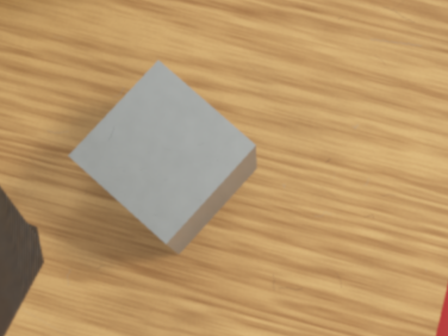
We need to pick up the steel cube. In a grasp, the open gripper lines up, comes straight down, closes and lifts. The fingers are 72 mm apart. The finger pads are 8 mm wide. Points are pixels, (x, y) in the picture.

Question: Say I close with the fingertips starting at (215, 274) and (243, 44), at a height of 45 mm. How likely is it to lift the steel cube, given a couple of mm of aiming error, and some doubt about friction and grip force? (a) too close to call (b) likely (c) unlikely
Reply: c
